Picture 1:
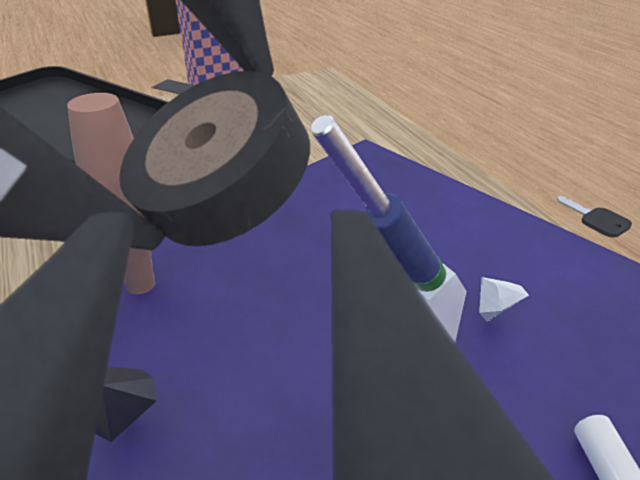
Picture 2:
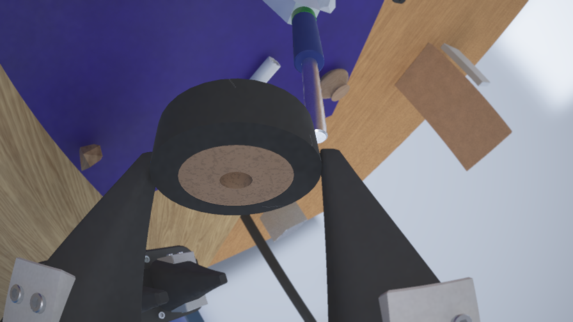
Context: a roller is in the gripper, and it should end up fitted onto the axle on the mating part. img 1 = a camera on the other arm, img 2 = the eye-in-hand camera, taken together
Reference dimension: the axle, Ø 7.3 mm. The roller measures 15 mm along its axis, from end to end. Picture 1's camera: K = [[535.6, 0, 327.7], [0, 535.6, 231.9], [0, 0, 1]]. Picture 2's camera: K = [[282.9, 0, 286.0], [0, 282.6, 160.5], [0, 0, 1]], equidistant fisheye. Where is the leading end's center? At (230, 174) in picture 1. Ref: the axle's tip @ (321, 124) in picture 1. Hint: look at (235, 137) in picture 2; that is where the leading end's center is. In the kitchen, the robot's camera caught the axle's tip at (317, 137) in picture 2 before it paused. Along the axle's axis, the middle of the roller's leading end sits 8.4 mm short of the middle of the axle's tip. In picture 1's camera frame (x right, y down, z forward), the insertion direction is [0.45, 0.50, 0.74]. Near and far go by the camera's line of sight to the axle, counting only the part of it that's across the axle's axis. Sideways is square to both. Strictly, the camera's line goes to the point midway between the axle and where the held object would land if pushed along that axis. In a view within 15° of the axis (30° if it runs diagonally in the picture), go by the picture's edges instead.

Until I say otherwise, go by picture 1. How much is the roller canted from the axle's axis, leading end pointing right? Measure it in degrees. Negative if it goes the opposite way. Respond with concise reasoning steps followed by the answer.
Leading end at (230, 174)
10 mm back along its center line: (210, 148)
If it were straight, that would be at (207, 151)
The difference has a component of 4.4 px right
At about 3.98 px/mm, that's 4.4 / 3.98 = 1.1 mm
Its tail end leans asin(1.1 / 10) = 6° that way, so its leading end points left
Answer: -6
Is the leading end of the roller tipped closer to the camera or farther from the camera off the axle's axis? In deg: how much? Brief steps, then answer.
If it were straight, the roller would be seen about 54° from end-on
It's seen about 54° from end-on
Its tail end leans 54 - 54 = 0°
Answer: 0°
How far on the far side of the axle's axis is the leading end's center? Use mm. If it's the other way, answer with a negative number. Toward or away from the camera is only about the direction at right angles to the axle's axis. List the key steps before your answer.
Picture 1: leading end at (230, 174), axle at (321, 124)
Picture 2: leading end at (235, 137), axle at (317, 137)
Let g be the gap along the axis, d the offset away from picture 1's camera, and s the offset to the right in picture 1
s ≈ -27.4 mm
In picture 1 it looks 3.4 mm out along the axis: 0.78 g + 0.62 d + 0.07 s = 3.4
In picture 2 it looks -2.4 mm out along the axis: 0.76 g - 0.54 d + 0.36 s = -2.4
Solving: g = 8.4 mm, d = -2.0 mm
Answer: -2.0
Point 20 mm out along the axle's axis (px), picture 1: (284, 72)
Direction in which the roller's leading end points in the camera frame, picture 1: [0.37, 0.57, 0.73]
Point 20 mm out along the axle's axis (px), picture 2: (321, 188)
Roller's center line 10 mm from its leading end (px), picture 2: (235, 165)
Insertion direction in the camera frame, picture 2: [0.00, -0.81, 0.59]
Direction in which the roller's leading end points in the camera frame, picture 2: [-0.11, -0.82, 0.56]
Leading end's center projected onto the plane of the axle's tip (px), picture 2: (238, 117)
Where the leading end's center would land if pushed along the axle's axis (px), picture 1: (248, 192)
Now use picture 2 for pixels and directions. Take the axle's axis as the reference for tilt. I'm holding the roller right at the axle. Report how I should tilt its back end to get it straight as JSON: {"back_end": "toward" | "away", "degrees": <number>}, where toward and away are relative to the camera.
{"back_end": "toward", "degrees": 2}
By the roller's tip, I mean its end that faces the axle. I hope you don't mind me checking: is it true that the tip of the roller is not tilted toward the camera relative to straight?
No
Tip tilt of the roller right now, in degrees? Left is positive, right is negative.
+6°
